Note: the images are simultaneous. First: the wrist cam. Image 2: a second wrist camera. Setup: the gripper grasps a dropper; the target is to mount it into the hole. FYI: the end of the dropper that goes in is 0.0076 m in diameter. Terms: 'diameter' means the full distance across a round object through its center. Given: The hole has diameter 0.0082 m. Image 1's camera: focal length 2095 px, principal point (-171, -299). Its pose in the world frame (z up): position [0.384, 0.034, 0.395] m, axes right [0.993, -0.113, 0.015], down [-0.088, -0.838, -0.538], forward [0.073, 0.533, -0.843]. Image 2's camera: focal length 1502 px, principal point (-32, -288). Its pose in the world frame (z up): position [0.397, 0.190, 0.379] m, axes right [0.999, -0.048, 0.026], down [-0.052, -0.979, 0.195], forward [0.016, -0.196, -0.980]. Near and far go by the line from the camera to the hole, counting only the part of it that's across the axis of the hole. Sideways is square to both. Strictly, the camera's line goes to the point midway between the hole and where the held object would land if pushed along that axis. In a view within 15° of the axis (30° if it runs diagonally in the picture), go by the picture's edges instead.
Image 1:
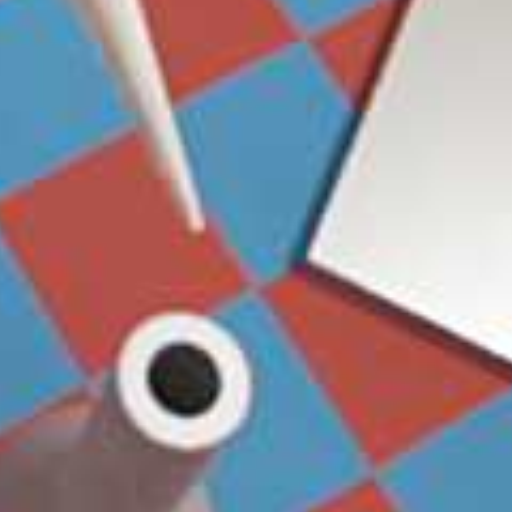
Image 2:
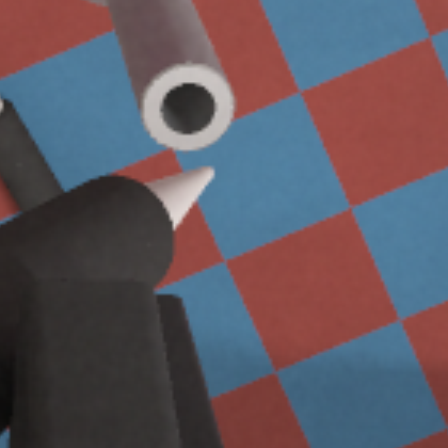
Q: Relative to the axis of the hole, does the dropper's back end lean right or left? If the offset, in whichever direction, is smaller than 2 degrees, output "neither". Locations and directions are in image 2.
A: left
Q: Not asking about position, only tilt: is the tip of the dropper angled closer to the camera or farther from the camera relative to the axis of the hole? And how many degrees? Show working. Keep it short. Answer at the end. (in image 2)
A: Tip at (207, 172)
50 mm back along its center line: (124, 230)
If it were straight, that would be at (304, 434)
The difference has a component of 210.5 px closer to the camera
At about 9.43 px/mm, that's 210.5 / 9.43 = 22.3 mm
Its back end leans asin(22.3 / 50) = 26° that way, so its tip points farther from the camera
So: 26 degrees farther
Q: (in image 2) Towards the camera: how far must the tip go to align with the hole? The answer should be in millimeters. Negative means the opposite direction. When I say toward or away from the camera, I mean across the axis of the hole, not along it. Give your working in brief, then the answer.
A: Image 2: tip at (207, 172), hole at (188, 108)
Image 1: tip at (194, 224), hole at (184, 379)
Let g be the gap along the axis, d the offset away from image 2's camera, and s the offset to the right in image 2
s ≈ -0.5 mm
In image 2 it looks 8.1 mm out along the axis: 0.46 g + 0.89 d = 8.1
In image 1 it looks 12.4 mm out along the axis: 0.3 g - 0.49 d + 0.82 s = 12.4
Solving: g = 31.2 mm, d = -7.0 mm
So: -7.0
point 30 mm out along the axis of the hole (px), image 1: (235, 293)
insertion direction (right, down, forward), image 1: [-0.01, 0.54, 0.84]
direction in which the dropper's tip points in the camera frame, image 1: [0.34, 0.75, 0.56]
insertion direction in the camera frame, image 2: [-0.03, -0.20, 0.98]
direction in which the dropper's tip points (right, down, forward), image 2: [0.31, 0.17, 0.94]
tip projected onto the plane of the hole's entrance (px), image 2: (169, 68)
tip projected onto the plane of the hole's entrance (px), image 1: (147, 319)
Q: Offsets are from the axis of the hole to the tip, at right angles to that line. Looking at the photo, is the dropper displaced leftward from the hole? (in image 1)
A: Yes
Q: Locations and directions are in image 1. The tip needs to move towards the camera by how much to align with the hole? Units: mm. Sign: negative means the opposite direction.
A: 3.5
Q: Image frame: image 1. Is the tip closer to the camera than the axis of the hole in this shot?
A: no
